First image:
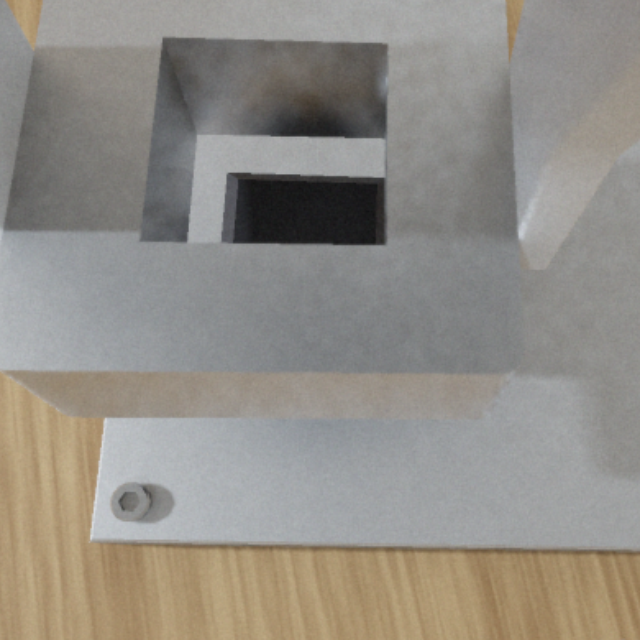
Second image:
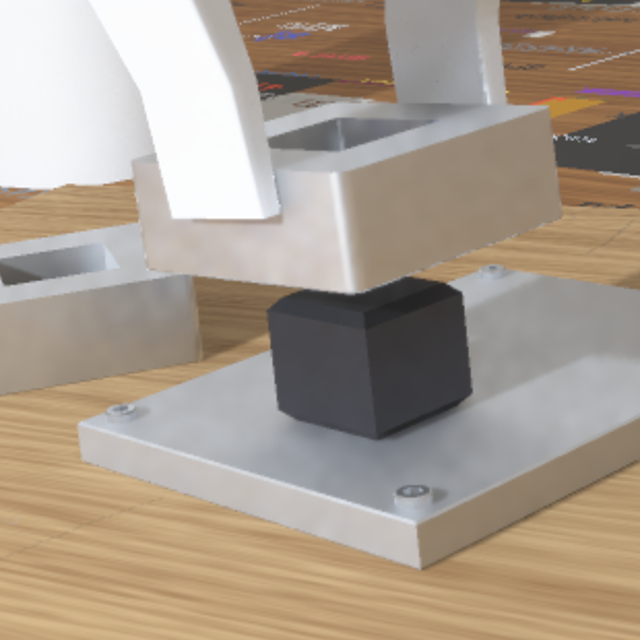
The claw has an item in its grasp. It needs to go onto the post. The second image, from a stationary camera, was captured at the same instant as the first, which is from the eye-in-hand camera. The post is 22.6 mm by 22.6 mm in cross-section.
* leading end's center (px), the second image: (352, 243)
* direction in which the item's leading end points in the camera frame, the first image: [-0.05, 0.33, 0.94]

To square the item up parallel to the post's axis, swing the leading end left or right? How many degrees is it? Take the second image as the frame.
left, 2°
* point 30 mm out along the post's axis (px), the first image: (279, 121)
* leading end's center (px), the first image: (287, 220)
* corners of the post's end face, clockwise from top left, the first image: (238, 179), (377, 183), (373, 314), (227, 311)
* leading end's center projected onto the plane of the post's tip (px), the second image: (358, 292)
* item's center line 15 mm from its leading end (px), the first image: (273, 153)
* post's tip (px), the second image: (362, 289)
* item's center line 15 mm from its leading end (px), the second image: (340, 152)
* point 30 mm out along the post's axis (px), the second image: (343, 109)
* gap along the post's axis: 0.82 cm

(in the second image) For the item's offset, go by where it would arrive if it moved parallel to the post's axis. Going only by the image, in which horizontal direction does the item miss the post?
Leftward

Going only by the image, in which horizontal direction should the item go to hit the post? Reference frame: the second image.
Rightward
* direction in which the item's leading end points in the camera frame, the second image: [0.14, 0.98, 0.12]
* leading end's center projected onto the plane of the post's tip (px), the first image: (293, 247)
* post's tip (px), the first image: (304, 245)

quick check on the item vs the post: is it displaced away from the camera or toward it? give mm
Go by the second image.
toward the camera, 1.1 mm

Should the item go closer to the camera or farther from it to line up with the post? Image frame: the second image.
Farther

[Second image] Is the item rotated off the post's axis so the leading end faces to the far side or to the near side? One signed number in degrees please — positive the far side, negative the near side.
-2

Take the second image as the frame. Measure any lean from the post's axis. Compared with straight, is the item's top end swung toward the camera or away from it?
The top end is swung away from the camera.

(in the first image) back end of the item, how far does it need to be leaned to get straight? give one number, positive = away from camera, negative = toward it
-2°

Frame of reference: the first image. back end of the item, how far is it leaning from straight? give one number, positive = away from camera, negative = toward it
+2°
